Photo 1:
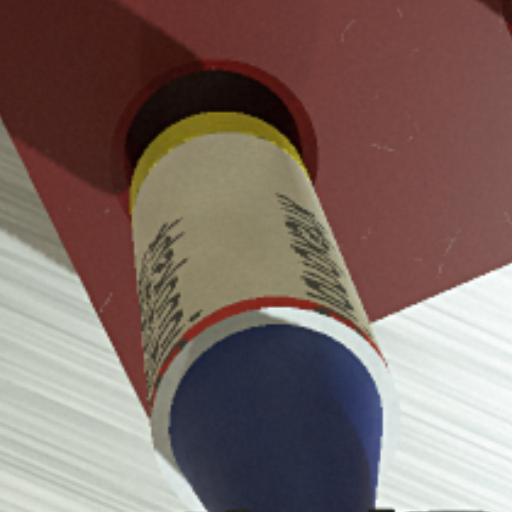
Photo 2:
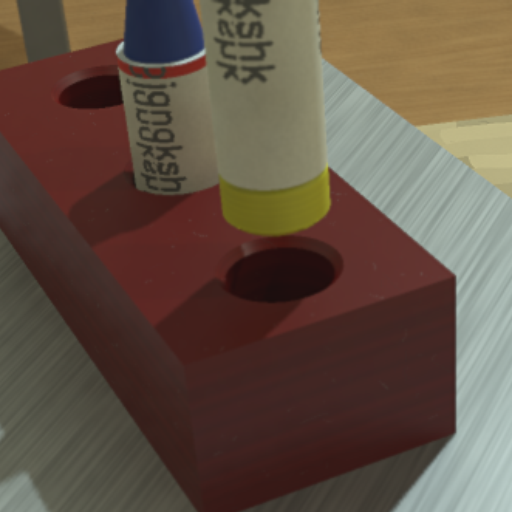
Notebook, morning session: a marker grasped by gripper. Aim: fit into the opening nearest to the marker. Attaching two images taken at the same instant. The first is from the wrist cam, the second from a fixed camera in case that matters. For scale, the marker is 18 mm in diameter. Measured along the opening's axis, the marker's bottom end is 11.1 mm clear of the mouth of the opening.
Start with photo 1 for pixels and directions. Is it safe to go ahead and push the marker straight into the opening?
Yes. It's lined up and straight, so slide it straight in.
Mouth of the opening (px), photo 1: (213, 160)
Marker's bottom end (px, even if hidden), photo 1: (219, 195)
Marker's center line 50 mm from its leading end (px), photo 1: (268, 393)
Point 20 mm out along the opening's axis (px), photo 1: (229, 218)
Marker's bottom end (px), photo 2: (276, 211)
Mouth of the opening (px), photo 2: (279, 267)
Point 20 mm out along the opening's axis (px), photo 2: (270, 162)
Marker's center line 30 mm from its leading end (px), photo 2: (262, 40)
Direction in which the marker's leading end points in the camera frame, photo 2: [0.08, 0.78, 0.62]
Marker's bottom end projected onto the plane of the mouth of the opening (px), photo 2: (281, 268)
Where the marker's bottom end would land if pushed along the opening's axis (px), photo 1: (211, 164)
